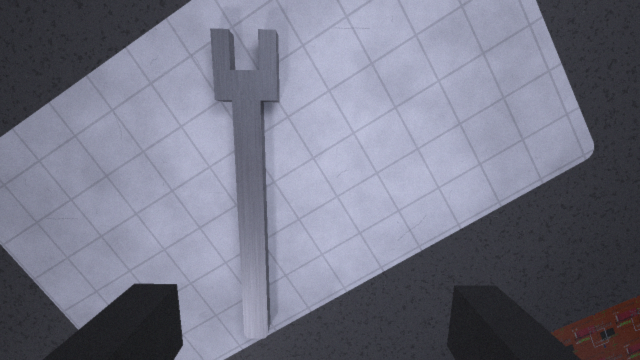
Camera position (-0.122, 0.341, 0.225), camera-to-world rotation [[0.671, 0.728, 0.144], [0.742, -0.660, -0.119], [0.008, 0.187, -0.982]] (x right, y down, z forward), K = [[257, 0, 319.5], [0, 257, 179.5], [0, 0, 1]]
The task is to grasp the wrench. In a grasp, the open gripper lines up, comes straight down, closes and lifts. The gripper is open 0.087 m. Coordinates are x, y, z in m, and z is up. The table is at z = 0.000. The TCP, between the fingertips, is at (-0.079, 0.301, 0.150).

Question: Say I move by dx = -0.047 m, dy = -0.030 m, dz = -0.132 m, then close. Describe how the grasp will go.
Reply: The fingers miss it, and close on air.
